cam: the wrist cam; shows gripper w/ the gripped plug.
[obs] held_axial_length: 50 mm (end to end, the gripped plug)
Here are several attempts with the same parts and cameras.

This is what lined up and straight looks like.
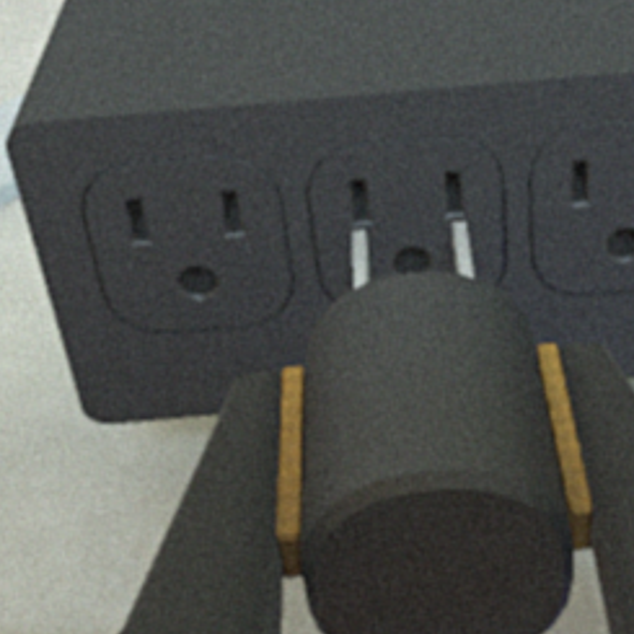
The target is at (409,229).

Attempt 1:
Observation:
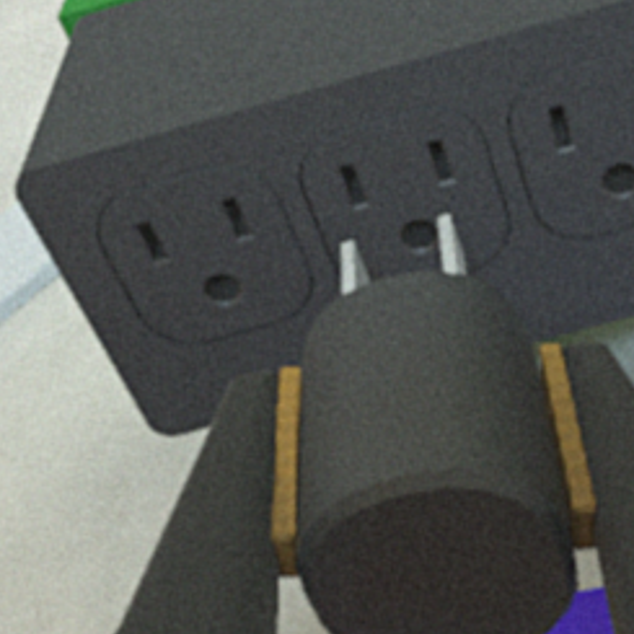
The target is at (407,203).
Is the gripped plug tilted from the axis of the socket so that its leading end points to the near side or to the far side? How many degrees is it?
0°

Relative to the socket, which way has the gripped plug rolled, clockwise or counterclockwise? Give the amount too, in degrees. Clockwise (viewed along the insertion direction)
0°

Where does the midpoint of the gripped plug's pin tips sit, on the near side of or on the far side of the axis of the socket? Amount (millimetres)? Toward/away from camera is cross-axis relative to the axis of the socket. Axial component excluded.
0.0 mm
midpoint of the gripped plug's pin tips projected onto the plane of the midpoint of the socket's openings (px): (407,203)
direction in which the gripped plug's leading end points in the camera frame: [-0.07, -0.55, 0.83]

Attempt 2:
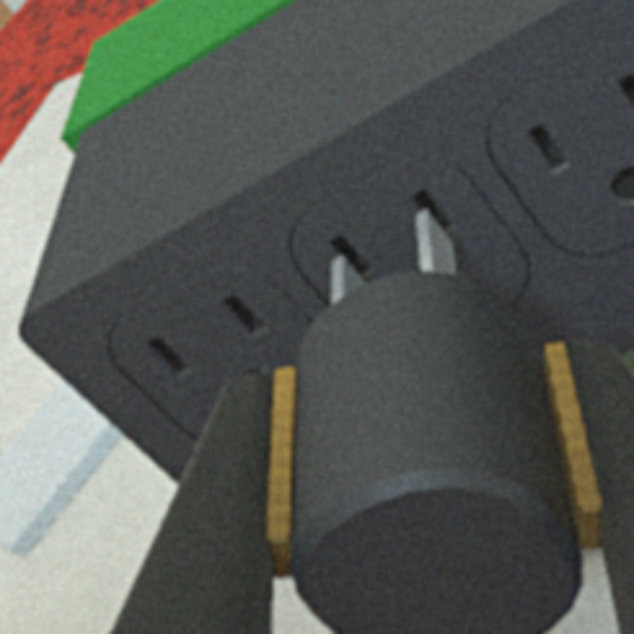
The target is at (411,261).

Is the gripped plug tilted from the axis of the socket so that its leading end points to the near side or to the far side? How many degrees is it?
0°

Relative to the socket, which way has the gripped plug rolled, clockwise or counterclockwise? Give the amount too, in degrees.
0°

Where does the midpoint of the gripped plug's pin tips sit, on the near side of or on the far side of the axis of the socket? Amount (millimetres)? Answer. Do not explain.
0.0 mm
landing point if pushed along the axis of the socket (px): (412,261)
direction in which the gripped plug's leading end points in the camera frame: [-0.07, -0.55, 0.83]

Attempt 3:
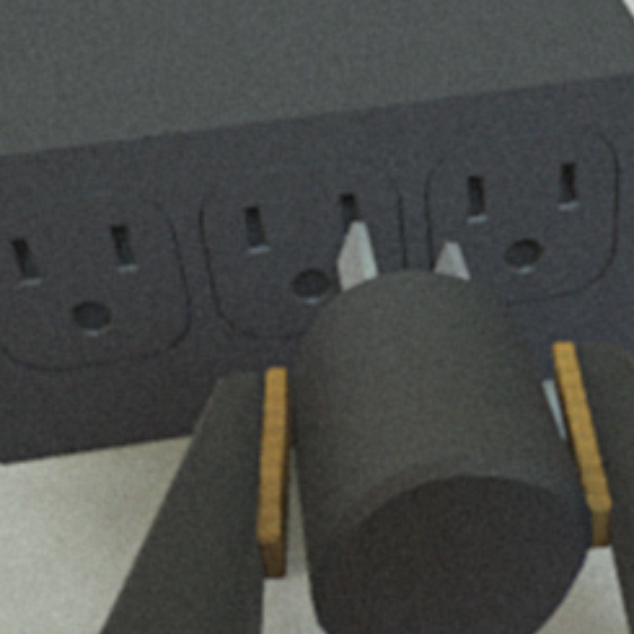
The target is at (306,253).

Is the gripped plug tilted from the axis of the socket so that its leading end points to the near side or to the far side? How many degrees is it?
3° to the far side

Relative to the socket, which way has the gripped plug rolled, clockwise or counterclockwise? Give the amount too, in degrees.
24° clockwise
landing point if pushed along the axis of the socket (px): (376,242)
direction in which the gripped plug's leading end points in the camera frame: [-0.18, -0.52, 0.84]

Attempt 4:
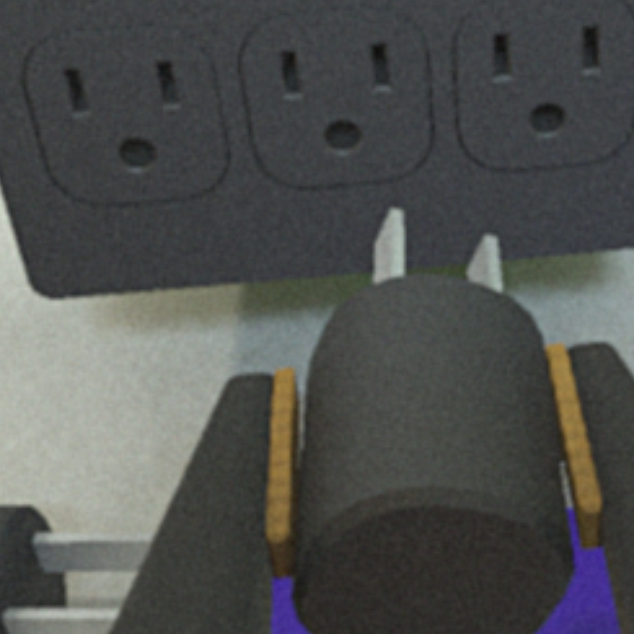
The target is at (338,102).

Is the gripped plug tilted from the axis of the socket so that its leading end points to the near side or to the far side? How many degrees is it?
3° to the near side

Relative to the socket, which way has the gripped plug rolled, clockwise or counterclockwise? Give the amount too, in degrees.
24° clockwise

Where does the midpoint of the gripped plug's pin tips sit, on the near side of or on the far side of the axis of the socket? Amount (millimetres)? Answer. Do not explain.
9.7 mm to the far side
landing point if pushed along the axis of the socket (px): (410,155)
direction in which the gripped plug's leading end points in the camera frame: [-0.04, -0.60, 0.80]

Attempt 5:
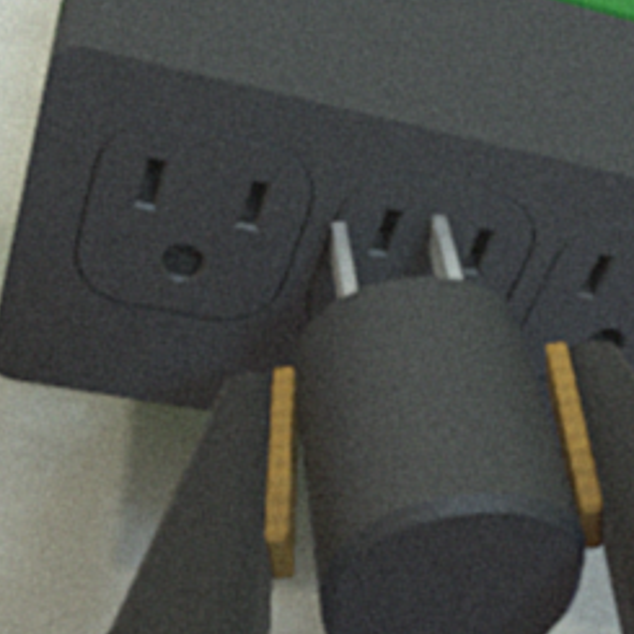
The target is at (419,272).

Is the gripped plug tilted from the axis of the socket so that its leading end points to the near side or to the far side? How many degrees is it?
3° to the near side

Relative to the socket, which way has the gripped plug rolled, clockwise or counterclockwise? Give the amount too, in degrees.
17° counterclockwise

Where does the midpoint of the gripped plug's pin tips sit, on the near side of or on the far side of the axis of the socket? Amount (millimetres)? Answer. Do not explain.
2.6 mm to the near side
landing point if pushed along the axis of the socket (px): (385,262)
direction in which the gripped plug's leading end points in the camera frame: [-0.17, -0.62, 0.77]

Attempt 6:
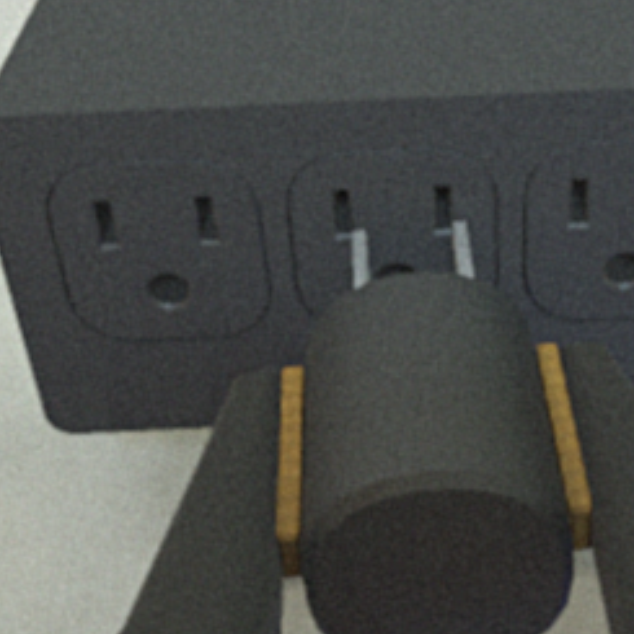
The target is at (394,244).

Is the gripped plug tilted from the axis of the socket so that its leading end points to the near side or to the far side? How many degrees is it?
1° to the far side

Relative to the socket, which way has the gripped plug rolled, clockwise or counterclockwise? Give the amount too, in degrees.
1° counterclockwise

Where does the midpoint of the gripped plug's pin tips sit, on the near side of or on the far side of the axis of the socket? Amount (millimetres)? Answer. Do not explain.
4.6 mm to the far side
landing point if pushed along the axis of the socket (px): (413,272)
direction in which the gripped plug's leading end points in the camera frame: [-0.07, -0.55, 0.83]
